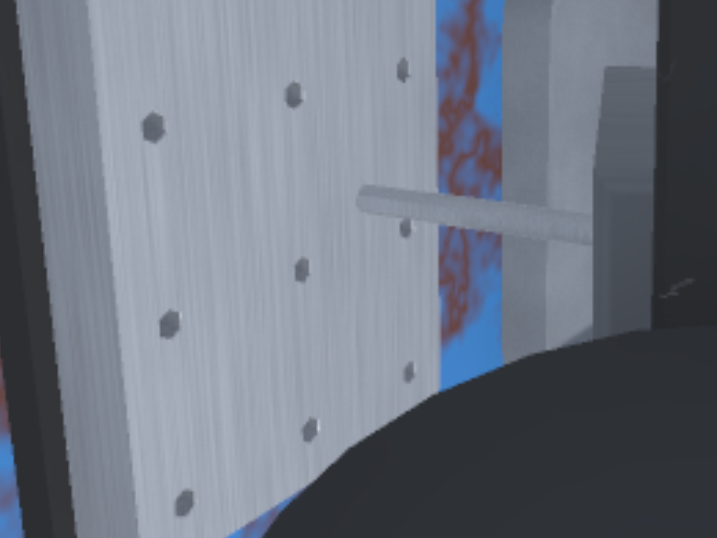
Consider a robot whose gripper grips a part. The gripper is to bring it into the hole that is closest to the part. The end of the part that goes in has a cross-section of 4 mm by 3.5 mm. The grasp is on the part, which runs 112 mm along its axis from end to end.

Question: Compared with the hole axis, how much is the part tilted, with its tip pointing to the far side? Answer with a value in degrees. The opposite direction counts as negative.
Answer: -6
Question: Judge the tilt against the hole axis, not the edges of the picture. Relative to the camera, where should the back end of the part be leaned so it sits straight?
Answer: Toward the camera
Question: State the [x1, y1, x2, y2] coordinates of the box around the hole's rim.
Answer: [143, 112, 165, 142]
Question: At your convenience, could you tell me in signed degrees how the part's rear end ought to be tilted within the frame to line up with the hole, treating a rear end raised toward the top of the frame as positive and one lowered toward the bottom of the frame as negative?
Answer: -2°
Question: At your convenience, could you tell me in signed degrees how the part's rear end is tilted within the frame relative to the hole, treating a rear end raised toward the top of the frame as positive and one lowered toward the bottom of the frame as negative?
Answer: +2°
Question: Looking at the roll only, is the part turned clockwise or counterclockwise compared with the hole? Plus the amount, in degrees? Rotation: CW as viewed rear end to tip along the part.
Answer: Can't tell exactly from this view: somewhere between 1° clockwise and 30° counterclockwise. I'd look again from closer, or from another side.
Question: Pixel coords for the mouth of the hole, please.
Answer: (154, 127)
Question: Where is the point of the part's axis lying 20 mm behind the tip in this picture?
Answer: (500, 217)
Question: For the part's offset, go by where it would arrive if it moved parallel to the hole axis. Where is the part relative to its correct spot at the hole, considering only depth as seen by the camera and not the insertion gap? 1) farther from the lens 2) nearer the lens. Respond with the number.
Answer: 2
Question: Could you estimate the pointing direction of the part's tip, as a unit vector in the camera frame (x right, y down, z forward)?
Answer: [-0.94, -0.13, 0.31]
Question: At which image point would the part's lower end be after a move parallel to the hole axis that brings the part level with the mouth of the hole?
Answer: (130, 154)
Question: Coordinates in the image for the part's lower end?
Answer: (363, 198)
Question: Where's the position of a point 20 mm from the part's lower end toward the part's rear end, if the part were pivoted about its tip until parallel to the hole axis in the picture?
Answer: (492, 222)
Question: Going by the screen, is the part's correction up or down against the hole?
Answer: The correction is up on the screen.
